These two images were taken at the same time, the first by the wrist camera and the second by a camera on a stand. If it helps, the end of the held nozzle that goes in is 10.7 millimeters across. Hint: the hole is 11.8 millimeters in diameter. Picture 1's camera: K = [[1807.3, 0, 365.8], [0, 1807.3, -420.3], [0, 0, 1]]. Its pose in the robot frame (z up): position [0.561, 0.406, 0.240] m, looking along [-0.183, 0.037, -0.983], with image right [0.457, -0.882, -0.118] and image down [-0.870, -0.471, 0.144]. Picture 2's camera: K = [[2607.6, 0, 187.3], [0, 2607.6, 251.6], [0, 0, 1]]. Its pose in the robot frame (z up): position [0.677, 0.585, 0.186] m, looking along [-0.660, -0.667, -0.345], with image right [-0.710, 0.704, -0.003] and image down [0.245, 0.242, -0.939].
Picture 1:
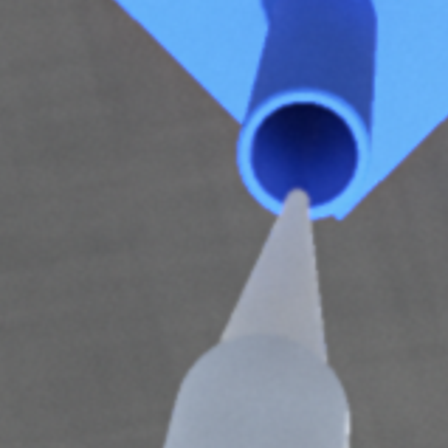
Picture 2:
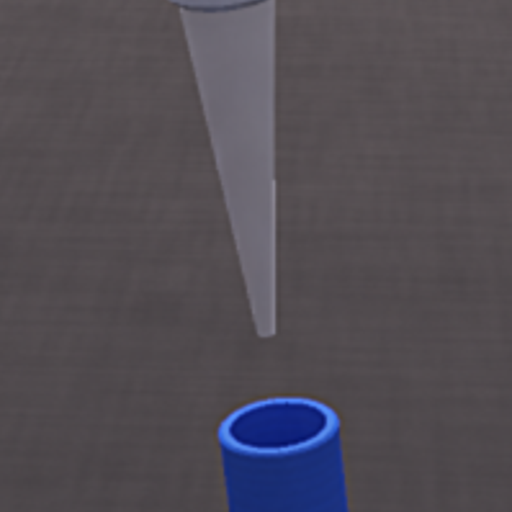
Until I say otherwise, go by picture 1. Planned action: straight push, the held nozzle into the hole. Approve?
Yes. It's lined up and straight, so push it straight in.
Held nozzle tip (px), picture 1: (297, 200)
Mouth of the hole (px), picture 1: (303, 154)
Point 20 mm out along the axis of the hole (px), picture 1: (291, 231)
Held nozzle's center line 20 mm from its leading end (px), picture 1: (283, 288)
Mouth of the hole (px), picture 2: (278, 425)
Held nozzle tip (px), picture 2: (266, 332)
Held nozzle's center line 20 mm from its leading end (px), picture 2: (247, 175)
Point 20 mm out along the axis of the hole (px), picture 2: (259, 272)
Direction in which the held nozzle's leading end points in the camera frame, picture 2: [0.12, 0.91, 0.40]
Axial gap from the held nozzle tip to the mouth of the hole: 12.2 mm
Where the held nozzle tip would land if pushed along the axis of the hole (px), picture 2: (277, 424)
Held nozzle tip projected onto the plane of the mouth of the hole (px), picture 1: (304, 155)
